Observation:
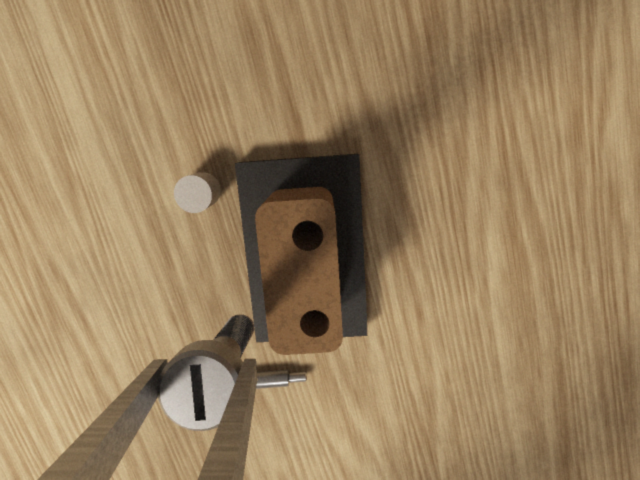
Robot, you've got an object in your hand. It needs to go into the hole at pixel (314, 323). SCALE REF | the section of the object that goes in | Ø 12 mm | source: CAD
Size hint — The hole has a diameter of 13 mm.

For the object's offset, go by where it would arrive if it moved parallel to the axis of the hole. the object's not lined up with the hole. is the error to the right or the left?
to the left

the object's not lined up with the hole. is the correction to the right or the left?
to the right

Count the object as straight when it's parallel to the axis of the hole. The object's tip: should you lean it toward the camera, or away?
toward

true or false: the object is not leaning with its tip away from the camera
false
